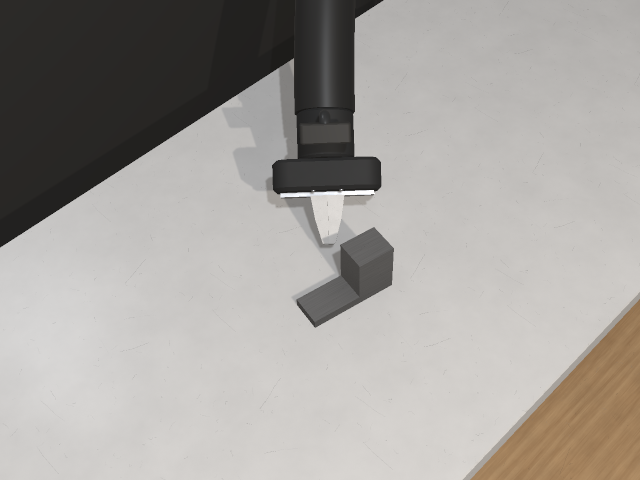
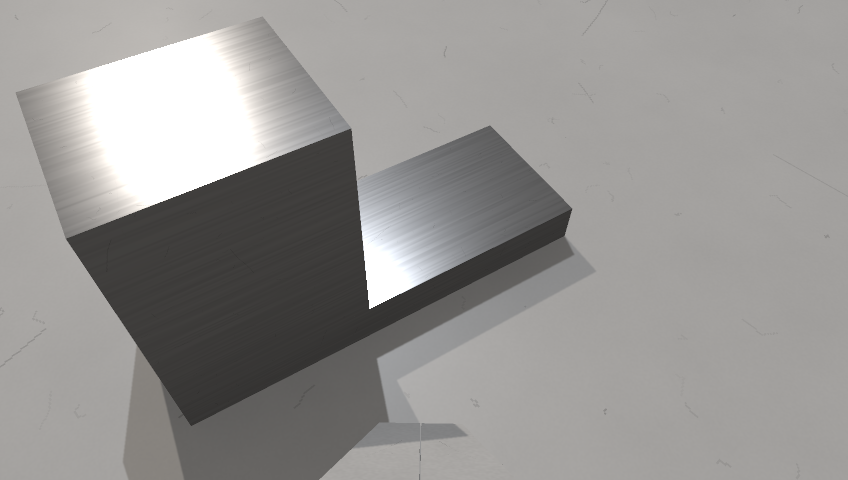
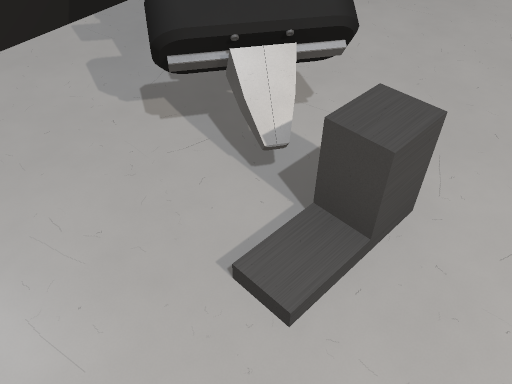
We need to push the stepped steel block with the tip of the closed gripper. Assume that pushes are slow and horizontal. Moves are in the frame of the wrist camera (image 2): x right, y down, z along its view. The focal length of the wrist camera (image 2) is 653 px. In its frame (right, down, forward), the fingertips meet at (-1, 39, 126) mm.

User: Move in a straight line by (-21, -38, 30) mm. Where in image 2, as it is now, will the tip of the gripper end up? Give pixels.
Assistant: (333, 242)

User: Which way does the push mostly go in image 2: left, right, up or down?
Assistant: up

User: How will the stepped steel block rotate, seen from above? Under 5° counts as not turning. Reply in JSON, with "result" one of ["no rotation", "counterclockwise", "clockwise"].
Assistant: {"result": "counterclockwise"}
